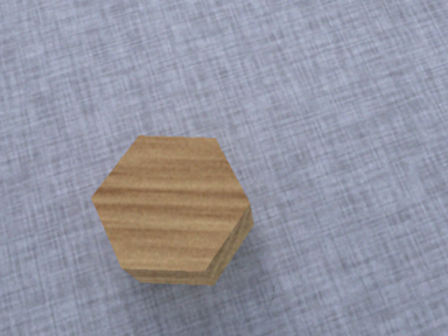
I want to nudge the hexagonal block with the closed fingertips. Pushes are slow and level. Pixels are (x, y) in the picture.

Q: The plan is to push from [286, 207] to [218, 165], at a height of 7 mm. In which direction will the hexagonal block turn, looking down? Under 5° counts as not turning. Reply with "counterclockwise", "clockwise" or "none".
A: counterclockwise
